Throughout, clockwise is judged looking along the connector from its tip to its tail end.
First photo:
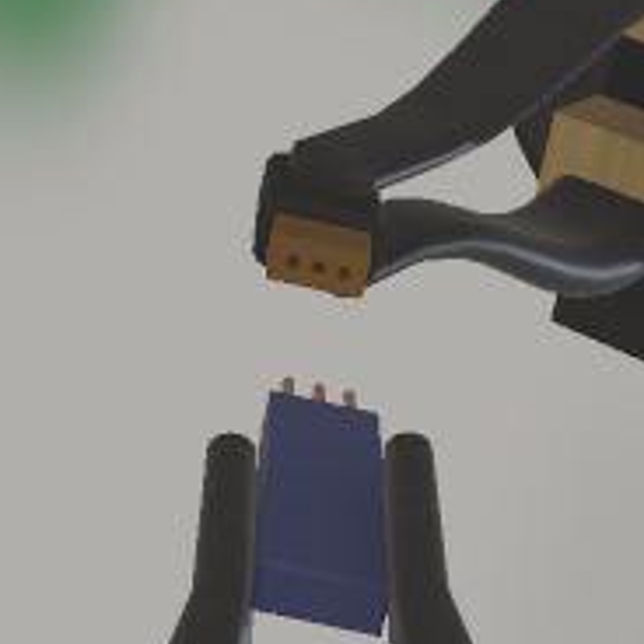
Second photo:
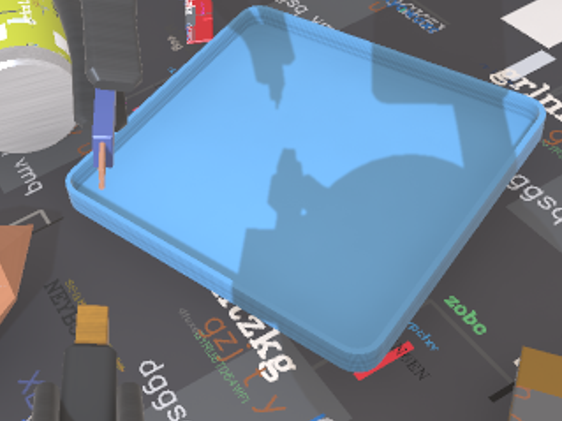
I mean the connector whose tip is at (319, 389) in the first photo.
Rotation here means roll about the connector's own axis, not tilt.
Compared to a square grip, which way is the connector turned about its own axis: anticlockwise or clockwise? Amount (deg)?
13° anticlockwise

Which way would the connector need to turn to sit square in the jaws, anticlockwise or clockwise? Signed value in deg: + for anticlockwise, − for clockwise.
-13

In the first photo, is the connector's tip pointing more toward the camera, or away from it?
Away
